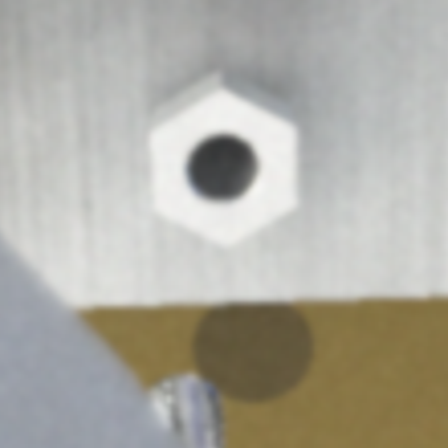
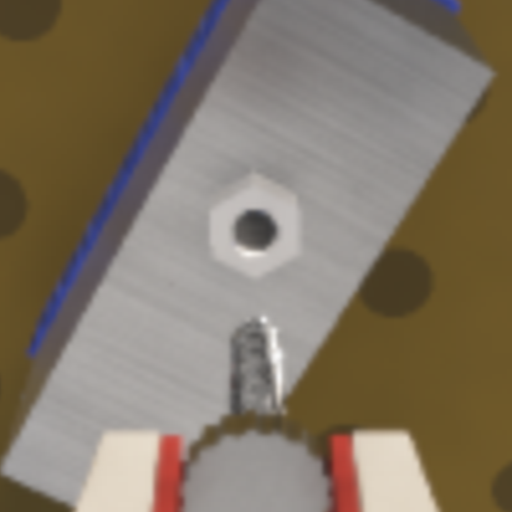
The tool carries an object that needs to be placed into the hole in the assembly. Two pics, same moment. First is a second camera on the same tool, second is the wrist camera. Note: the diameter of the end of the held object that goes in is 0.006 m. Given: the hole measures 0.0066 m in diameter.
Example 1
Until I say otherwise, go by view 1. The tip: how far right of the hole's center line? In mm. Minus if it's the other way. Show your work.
Tip at [182, 409], hole at [224, 169]
Gap along the axis ≈ 44.5 mm
Pushed straight in, it lands at [185, 192]
Its miss has a component of 38.8 px left
Scale that way ≈ 11.02 px/mm
Offset = 38.8 / 11.02 = 3.5 mm
=> -3.5
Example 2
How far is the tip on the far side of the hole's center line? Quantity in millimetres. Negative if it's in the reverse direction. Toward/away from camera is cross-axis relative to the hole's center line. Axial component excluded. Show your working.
View 1: tip at [182, 409], hole at [224, 169]
View 2: tip at [255, 340], hole at [254, 232]
Let g be the gap along the axis, d the offset away from view 1's camera, and s the offset to the right in view 1
s ≈ -3.5 mm
In view 1 it looks 17.2 mm out along the axis: 0.34 g + 0.94 d + 0.02 s = 17.2
In view 2 it looks 12.6 mm out along the axis: 0.37 g - 0.48 d + 0.79 s = 12.6
Solving: g = 44.5 mm, d = 2.3 mm
=> 2.3
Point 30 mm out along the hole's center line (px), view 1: [228, 301]
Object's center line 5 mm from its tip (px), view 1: [181, 441]
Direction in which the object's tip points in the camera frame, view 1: [0.00, -0.46, 0.89]
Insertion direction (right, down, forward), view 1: [0.00, -0.45, 0.89]
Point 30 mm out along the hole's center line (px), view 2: [255, 319]
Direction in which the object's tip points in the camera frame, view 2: [0.00, -0.46, 0.89]
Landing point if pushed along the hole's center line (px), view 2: [254, 206]
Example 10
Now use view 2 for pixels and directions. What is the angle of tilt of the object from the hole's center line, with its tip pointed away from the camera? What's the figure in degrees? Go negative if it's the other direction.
0
